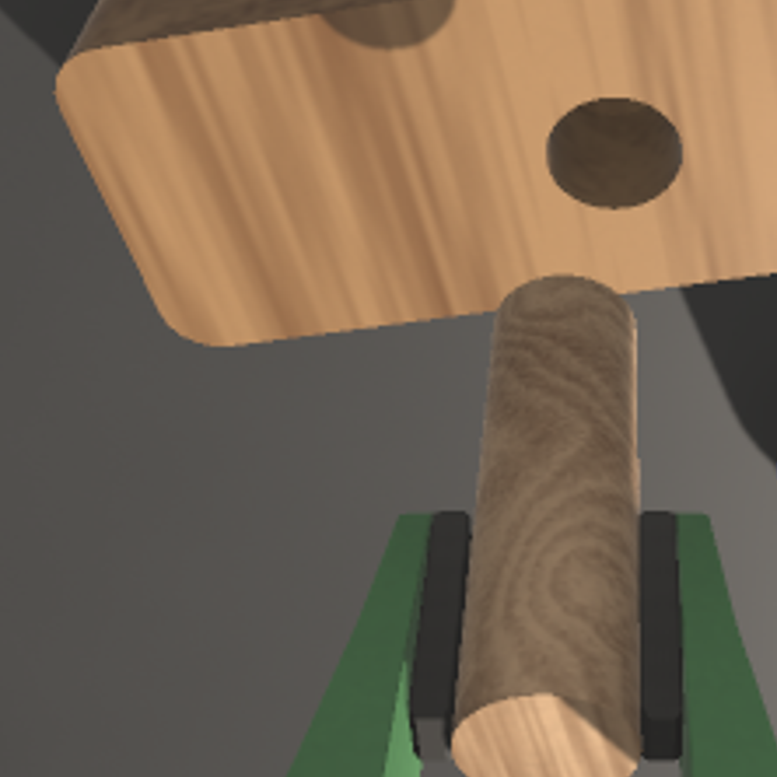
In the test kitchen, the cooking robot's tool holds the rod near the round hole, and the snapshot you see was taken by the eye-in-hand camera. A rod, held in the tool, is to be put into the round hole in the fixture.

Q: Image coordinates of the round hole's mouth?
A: (614, 154)
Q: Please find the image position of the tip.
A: (564, 329)
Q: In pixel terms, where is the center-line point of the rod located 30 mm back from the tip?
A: (550, 656)
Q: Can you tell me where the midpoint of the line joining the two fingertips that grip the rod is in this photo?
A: (555, 533)
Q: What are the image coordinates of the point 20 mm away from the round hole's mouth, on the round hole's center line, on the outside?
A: (615, 317)
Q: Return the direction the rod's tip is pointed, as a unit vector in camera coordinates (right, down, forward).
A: [0.00, -0.62, 0.79]
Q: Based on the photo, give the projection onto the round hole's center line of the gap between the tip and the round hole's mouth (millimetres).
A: 14 mm
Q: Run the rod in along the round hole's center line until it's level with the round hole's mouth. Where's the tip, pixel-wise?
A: (568, 221)
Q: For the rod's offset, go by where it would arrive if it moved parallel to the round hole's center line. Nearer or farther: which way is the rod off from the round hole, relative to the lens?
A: Farther
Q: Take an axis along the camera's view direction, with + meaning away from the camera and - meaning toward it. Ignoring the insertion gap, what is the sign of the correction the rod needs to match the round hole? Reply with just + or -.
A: -
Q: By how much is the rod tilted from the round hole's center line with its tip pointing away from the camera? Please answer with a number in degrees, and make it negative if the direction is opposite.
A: 0
